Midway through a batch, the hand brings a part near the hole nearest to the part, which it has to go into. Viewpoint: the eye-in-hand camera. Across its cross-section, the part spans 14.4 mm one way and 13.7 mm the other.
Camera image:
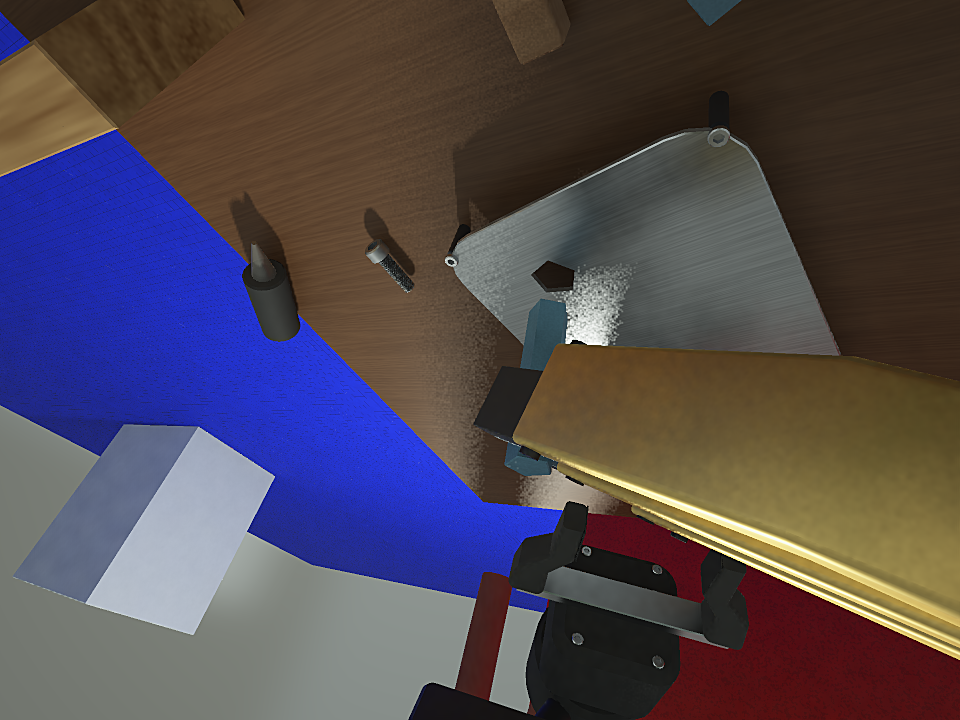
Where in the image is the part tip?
(549, 310)

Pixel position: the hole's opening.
(554, 278)

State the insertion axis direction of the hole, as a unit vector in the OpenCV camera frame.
[0.26, -0.80, 0.54]

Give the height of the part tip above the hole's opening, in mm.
10.3

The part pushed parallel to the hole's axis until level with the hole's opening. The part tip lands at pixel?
(554, 290)

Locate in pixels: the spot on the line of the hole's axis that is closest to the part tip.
(549, 298)

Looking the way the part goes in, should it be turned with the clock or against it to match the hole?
With it

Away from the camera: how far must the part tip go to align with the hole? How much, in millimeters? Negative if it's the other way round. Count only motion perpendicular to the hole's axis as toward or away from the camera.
-6.3

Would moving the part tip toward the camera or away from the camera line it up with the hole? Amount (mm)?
6.3 mm toward

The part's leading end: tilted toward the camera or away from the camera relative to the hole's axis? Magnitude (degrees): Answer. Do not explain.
0 deg
